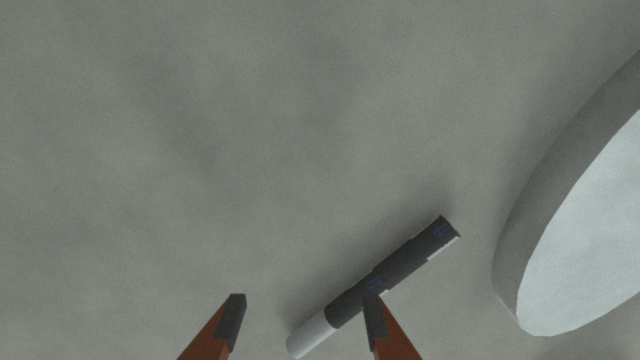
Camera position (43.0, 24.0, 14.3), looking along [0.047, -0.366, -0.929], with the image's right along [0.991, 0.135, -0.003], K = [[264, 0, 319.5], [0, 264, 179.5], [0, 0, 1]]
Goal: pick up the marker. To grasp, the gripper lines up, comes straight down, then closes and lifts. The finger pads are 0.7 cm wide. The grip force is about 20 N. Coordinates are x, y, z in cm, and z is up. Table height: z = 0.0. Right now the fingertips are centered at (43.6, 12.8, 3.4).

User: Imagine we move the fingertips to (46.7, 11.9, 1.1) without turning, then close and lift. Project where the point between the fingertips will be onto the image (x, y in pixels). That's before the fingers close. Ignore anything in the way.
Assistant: (352, 286)

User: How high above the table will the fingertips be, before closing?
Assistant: 1.1 cm

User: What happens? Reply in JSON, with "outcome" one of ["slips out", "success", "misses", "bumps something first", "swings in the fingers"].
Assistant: {"outcome": "slips out"}
